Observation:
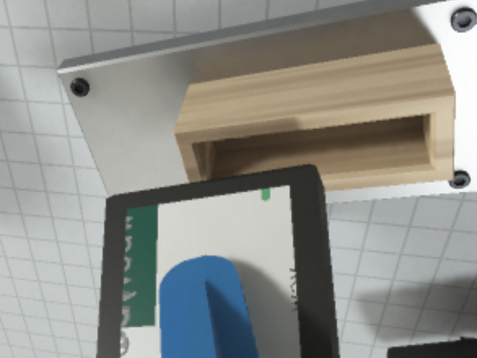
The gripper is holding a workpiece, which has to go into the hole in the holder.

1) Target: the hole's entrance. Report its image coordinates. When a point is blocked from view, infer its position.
(309, 155)
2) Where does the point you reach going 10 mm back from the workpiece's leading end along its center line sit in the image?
(211, 228)
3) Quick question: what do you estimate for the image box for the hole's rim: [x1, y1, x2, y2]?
[195, 116, 431, 188]
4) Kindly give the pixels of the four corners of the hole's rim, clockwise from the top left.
(195, 146), (430, 116), (431, 166), (208, 188)
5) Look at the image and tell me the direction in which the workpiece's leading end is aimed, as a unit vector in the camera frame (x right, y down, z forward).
[0.03, -0.93, 0.38]
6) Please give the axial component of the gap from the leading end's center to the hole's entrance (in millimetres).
7.3
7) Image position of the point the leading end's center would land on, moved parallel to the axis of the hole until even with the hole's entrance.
(215, 169)
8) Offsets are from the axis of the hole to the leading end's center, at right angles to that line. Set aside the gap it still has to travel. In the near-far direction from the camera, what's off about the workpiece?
It's too far from the camera.
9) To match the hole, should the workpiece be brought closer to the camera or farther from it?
Closer
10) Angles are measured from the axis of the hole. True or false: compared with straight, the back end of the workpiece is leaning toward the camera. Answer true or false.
false
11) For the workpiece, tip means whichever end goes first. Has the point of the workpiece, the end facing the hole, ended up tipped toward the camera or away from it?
Toward the camera
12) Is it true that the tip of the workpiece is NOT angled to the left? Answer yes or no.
no
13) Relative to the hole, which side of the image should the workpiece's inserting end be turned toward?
Right
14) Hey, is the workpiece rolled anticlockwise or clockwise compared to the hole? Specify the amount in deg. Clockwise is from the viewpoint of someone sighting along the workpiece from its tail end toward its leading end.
3.4 degrees anticlockwise
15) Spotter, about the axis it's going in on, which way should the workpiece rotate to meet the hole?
Clockwise
